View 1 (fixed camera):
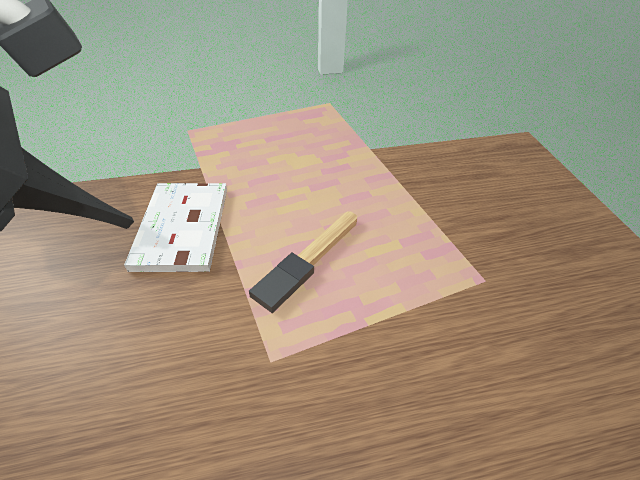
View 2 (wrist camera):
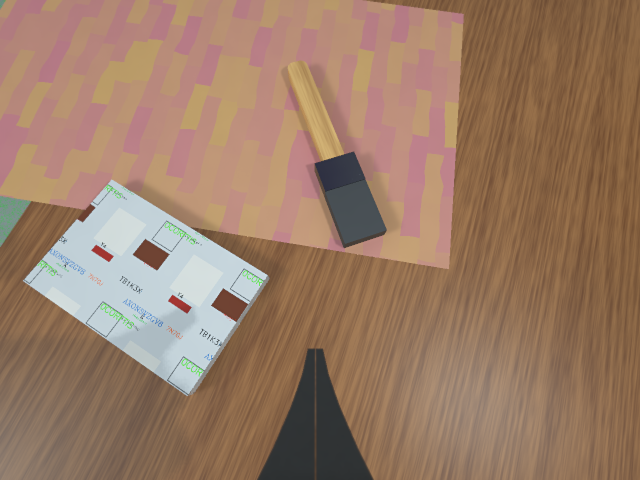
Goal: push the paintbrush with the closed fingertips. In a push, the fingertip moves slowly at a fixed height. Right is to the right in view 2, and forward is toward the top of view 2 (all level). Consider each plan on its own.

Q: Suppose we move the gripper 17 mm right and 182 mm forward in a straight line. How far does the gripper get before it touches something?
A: All the way

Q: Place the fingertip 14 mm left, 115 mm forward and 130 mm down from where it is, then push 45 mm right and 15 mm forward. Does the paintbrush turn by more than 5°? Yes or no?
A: Yes

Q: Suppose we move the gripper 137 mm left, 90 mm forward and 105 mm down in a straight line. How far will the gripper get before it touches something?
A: All the way

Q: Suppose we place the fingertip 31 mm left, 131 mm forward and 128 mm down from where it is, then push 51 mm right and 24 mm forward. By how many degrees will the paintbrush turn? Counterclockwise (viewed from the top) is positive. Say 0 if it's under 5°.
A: 8

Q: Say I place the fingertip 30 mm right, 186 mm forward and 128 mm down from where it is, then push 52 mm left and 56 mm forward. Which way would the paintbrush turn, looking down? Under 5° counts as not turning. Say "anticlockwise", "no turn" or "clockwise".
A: anticlockwise

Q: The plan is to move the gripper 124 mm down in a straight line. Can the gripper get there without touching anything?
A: Yes

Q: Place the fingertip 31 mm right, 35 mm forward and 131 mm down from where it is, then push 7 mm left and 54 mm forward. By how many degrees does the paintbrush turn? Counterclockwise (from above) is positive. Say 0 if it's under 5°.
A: 0

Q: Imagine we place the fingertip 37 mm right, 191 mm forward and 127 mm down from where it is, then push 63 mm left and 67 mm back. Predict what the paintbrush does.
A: It slides, and turns counterclockwise by about 40° (seen from above).

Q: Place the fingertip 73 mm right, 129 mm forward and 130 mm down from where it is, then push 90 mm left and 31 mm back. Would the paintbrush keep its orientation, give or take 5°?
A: No
